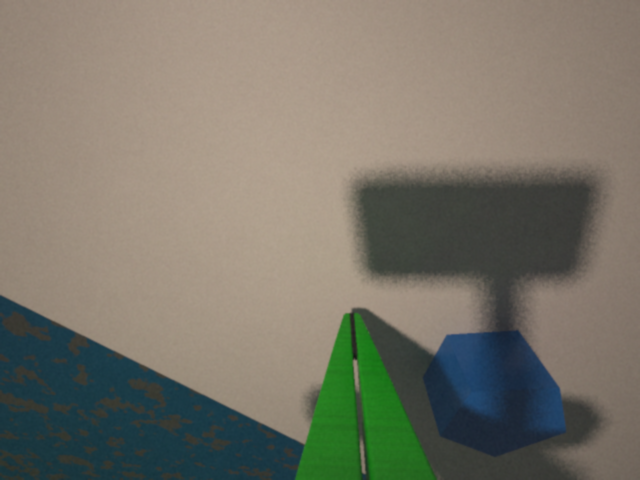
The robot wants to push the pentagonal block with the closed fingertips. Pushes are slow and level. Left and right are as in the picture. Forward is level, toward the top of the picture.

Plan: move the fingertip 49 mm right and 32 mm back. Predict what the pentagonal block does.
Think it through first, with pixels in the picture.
The push goes from [351, 316] to [453, 369].
In the picture, it goes mostly right.
The center of mass is at [489, 390]. Projected to the push's height, it's at [484, 380].
The push's line passes through the center of mass.
Pushing right, through the center of mass, slides it with almost no turn.
Answer: It slides along with almost no turn.
